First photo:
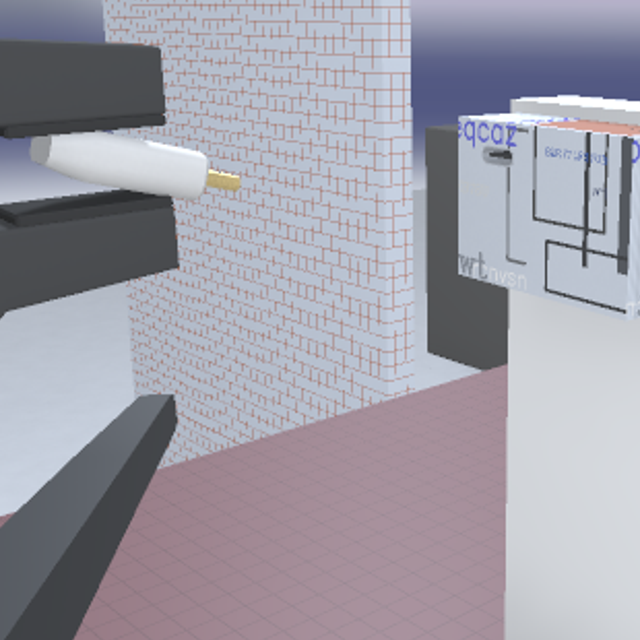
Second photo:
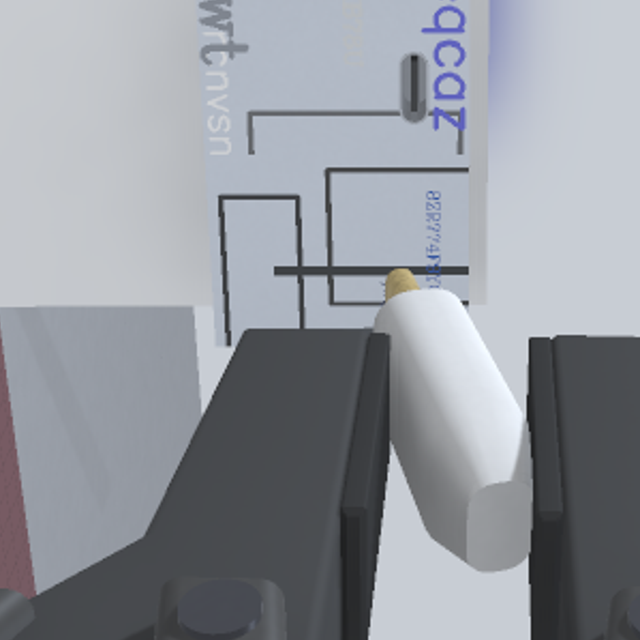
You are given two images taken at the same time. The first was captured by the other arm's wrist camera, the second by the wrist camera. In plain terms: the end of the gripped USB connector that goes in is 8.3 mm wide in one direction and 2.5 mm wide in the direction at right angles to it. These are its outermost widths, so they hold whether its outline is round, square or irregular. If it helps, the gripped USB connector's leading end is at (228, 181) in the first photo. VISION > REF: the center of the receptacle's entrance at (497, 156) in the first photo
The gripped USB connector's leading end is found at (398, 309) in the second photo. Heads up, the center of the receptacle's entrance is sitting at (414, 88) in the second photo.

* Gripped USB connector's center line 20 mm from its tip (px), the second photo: (458, 437)
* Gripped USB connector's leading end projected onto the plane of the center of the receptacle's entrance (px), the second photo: (415, 87)
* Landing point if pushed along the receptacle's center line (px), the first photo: (497, 155)
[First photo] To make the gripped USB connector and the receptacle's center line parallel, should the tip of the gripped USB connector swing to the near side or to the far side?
Near side
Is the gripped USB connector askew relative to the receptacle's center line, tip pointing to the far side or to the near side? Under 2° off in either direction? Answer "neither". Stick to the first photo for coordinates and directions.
Far side
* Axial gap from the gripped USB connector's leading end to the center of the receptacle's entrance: 58.8 mm
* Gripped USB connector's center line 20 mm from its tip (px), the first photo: (112, 160)
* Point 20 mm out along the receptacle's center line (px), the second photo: (409, 147)
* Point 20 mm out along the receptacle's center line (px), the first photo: (417, 164)
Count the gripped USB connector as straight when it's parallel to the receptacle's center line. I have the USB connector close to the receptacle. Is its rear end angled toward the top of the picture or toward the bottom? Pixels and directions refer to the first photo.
Top
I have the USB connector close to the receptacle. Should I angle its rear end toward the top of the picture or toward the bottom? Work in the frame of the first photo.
Bottom
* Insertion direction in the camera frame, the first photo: [0.75, -0.16, 0.64]
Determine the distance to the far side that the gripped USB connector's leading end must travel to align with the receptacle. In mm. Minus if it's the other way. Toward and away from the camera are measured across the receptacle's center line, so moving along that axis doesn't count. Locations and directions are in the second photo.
0.1
